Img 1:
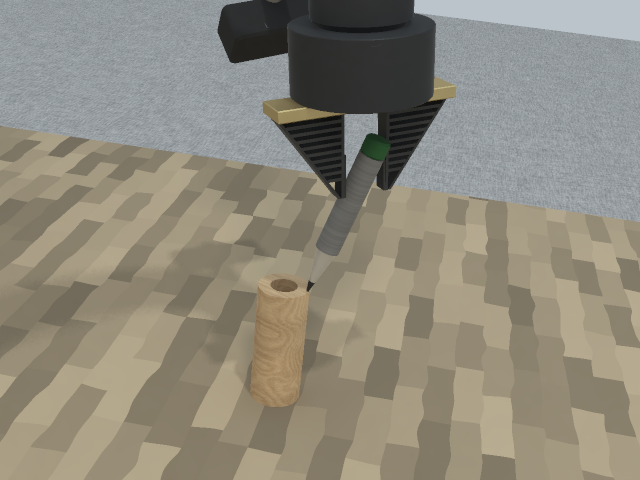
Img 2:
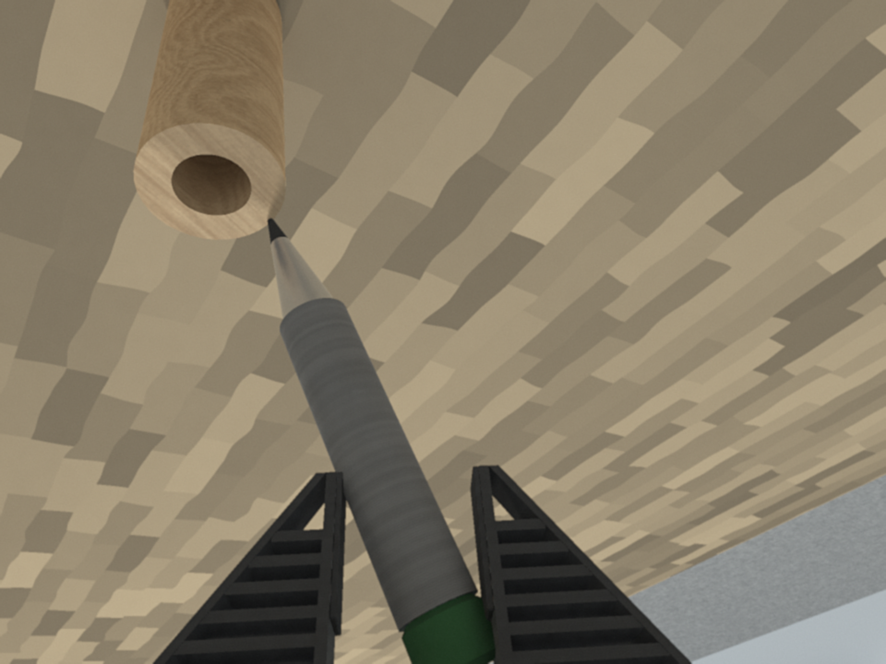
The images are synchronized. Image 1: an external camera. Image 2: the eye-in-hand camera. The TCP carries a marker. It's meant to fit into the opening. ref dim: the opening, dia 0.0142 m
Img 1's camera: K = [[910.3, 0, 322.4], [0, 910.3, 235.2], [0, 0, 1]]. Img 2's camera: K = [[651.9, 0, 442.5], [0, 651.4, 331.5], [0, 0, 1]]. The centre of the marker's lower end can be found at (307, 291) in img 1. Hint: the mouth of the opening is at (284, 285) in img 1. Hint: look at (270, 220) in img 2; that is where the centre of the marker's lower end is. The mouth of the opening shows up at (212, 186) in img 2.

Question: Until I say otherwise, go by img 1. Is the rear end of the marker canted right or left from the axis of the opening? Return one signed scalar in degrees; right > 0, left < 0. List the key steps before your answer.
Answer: Leading end at (307, 291)
50 mm back along its center line: (346, 207)
If it were straight, that would be at (316, 200)
The difference has a component of 31.1 px right
At about 2.05 px/mm, that's 31.1 / 2.05 = 15.2 mm
Its rear end leans asin(15.2 / 50) = 18° that way, so its leading end points left
=> +18
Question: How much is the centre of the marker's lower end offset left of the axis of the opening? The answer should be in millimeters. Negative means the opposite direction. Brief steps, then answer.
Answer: Leading end at (307, 291), opening at (284, 285)
Gap along the axis ≈ 0.3 mm
Pushed straight in, it lands at (307, 291)
Its miss has a component of 23.7 px right
Scale that way ≈ 1.96 px/mm
Offset = 23.7 / 1.96 = 12.1 mm
=> -12.1
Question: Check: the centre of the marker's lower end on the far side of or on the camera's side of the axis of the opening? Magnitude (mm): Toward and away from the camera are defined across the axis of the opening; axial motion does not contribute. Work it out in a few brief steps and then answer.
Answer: Img 1: leading end at (307, 291), opening at (284, 285)
Img 2: leading end at (270, 220), opening at (212, 186)
Let g be the gap along the axis, d the offset away from img 1's camera, and s the offset to the right in img 1
s ≈ 12.1 mm
In img 1 it looks -1.8 mm out along the axis: 0.88 g + 0.47 d - 0.01 s = -1.8
In img 2 it looks 4.9 mm out along the axis: 0.62 g - 0.78 d + 0.11 s = 4.9
Solving: g = 0.4 mm, d = -4.3 mm
=> 4.3 mm to the camera's side
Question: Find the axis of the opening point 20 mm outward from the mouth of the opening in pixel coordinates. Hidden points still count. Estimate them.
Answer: (287, 250)
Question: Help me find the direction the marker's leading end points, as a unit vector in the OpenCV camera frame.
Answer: [-0.39, 0.84, 0.39]
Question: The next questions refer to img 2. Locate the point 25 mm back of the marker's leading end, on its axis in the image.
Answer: (312, 317)
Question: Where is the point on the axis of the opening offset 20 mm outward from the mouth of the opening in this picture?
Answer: (205, 261)
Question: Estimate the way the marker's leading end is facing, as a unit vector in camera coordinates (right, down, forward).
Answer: [-0.42, -0.78, 0.46]
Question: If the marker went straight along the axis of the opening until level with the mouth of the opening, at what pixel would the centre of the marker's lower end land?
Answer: (270, 219)
